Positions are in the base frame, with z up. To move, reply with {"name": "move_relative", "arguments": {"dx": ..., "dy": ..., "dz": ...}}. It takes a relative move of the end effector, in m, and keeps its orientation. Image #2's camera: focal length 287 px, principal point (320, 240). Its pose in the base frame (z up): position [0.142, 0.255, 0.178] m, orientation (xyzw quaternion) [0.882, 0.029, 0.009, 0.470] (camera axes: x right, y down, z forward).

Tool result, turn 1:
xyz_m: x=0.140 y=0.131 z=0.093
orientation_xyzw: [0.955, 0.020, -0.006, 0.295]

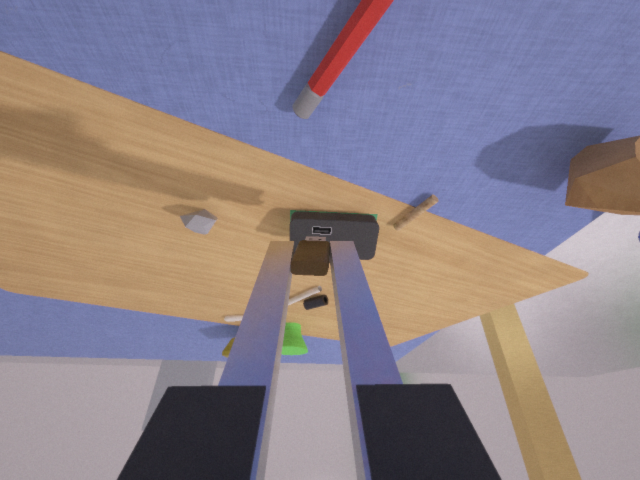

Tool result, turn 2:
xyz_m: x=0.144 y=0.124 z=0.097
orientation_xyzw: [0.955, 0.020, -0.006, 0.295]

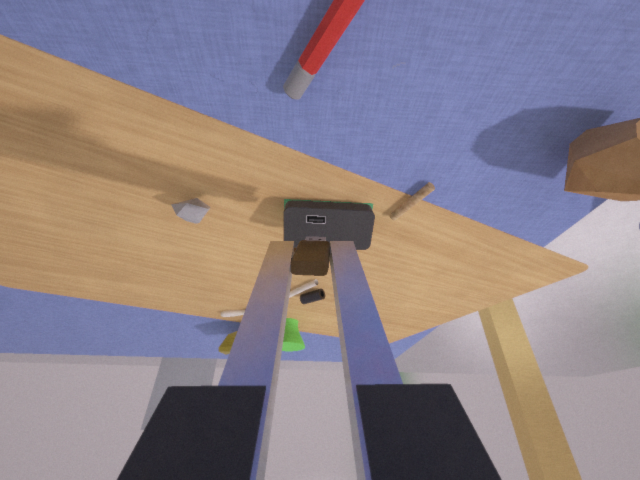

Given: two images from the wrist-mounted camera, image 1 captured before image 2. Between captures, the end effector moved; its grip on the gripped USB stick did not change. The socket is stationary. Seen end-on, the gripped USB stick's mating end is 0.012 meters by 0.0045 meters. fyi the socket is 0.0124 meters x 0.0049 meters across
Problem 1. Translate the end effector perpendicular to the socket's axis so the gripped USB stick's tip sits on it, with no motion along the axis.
{"name": "move_relative", "arguments": {"dx": 0.000, "dy": 0.002, "dz": -0.001}}
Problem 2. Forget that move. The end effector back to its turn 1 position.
{"name": "move_relative", "arguments": {"dx": -0.004, "dy": 0.007, "dz": -0.004}}
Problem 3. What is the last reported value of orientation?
[0.955, 0.020, -0.006, 0.295]
